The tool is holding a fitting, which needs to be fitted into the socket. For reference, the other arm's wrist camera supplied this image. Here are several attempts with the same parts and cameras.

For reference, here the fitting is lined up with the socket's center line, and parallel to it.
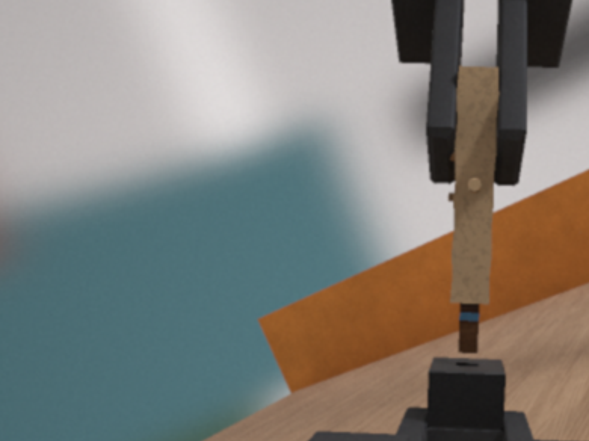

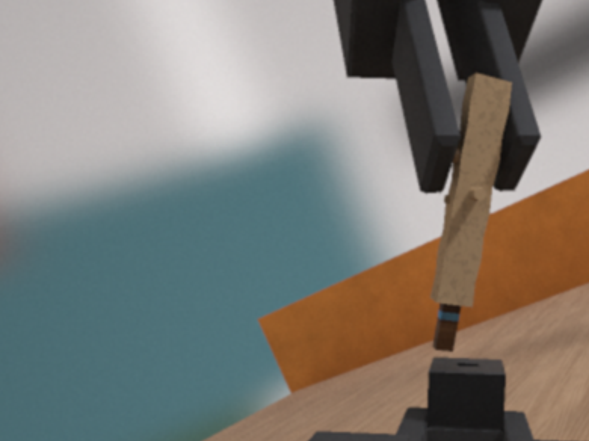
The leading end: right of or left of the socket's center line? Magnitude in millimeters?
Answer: 6.0 mm left
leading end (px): [442, 349]
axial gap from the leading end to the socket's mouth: 2.4 mm

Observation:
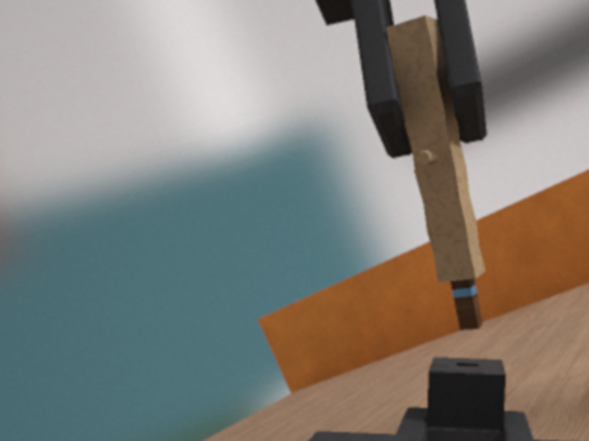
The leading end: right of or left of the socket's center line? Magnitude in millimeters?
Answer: 0.6 mm right
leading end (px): [471, 327]
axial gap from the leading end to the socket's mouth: 9.3 mm
